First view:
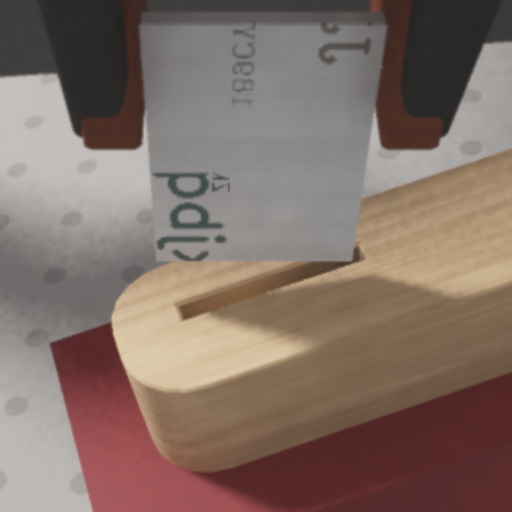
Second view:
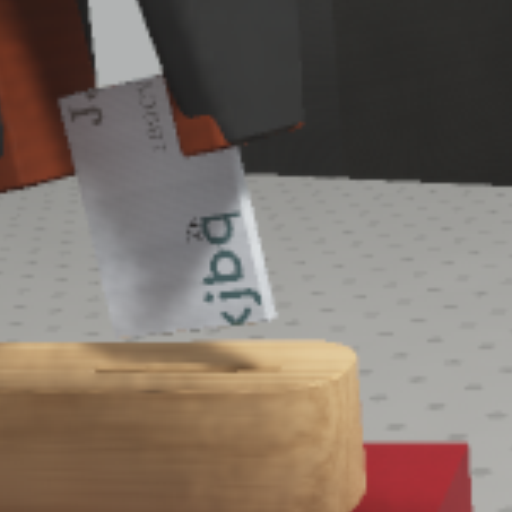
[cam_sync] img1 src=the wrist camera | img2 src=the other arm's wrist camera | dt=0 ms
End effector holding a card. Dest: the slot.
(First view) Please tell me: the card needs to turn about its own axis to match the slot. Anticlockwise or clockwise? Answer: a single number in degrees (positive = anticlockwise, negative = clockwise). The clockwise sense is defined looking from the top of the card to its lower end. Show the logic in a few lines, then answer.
Across its lower end, its midline runs from [156, 256] to [351, 256]
Matched to the slot, that would run from [159, 276] to [345, 237]
So it's rolled about 16° clockwise
Answer: +16
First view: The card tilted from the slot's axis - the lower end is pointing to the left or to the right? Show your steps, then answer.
Lower end at [253, 256]
30 mm back along its center line: [262, 35]
If it were straight, that would be at [212, 39]
The difference has a component of 50.0 px to the right
At about 10.15 px/mm, that's 50.0 / 10.15 = 4.9 mm
Its top leans asin(4.9 / 30) = 9° that way, so its lower end points to the left
Answer: Left
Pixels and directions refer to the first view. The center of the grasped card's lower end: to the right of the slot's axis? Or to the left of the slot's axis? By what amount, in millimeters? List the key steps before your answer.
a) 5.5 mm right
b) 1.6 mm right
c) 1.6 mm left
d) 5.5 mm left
Lower end at [253, 256], slot at [271, 280]
Gap along the axis ≈ 5.1 mm
Pushed straight in, it lands at [259, 285]
Its miss has a component of 12.7 px to the left
Scale that way ≈ 7.86 px/mm
Offset = 12.7 / 7.86 = 1.6 mm
Answer: c
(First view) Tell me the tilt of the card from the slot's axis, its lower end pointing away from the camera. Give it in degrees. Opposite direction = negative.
+1
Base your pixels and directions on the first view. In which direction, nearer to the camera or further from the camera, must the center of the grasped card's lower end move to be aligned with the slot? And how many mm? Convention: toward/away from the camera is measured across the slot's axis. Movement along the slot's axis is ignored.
0.4 mm further
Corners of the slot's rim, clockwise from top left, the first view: [177, 304], [358, 243], [366, 257], [183, 318]
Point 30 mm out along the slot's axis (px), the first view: [235, 77]
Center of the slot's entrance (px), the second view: [185, 368]
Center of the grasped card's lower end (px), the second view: [194, 329]
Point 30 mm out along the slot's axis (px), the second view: [162, 134]
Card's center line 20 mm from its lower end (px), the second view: [158, 174]
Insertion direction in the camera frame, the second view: [0.07, 0.97, 0.21]
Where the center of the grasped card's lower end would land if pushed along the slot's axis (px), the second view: [197, 368]
